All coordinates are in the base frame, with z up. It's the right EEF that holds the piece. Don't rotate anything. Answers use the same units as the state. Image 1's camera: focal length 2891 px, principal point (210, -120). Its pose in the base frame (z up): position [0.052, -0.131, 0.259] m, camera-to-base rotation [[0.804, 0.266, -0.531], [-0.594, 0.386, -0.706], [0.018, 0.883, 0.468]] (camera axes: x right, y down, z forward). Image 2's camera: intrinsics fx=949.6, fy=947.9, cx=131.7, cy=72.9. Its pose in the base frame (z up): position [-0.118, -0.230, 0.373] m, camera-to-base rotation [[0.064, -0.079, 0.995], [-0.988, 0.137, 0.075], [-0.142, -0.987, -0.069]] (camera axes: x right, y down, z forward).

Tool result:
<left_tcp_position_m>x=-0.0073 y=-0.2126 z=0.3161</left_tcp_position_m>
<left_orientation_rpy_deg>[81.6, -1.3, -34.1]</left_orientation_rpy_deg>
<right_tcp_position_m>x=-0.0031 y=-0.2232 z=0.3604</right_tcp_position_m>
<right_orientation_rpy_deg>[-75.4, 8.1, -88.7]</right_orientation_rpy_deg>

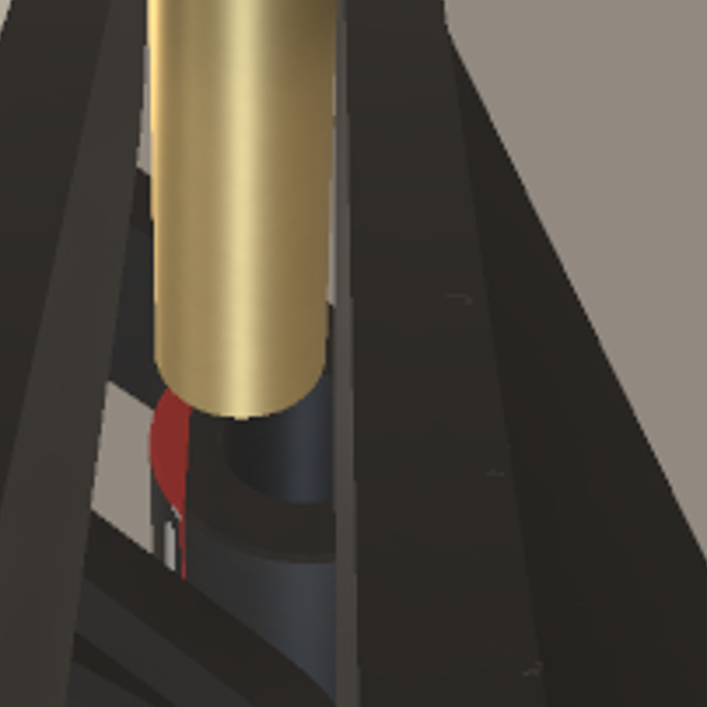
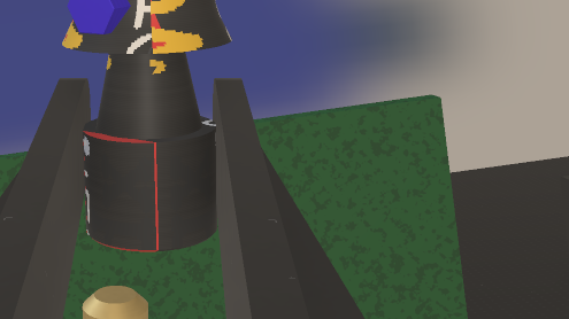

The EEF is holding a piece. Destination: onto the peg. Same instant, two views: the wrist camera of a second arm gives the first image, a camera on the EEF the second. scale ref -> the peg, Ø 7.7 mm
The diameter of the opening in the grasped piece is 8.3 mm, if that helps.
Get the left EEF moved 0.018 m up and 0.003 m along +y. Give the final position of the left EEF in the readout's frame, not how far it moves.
x=-0.0073 y=-0.2096 z=0.3341

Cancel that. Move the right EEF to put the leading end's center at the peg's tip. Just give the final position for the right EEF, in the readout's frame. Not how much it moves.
x=-0.0030 y=-0.2179 z=0.3532
